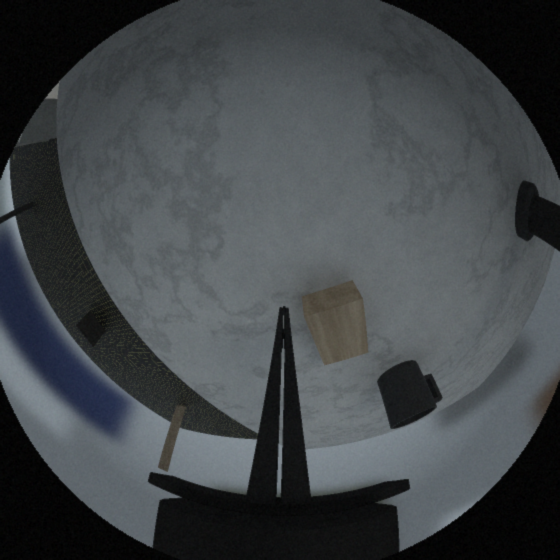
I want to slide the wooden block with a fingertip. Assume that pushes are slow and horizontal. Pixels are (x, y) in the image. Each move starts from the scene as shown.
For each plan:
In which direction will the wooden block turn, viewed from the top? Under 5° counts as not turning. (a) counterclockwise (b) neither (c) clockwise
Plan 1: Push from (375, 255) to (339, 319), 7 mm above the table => a
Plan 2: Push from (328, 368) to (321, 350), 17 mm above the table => c
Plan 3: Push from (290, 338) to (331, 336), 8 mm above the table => a
